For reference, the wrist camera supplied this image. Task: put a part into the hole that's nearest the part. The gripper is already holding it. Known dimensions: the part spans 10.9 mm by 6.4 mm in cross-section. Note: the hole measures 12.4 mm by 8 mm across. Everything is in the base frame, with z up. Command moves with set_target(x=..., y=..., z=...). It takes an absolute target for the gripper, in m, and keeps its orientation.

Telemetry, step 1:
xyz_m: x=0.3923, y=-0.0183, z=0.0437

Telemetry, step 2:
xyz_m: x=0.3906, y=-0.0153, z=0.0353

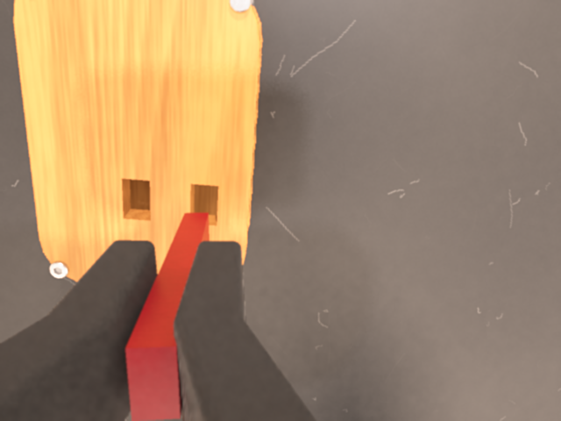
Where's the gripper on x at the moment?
0.3906
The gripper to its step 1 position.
set_target(x=0.3923, y=-0.0183, z=0.0437)
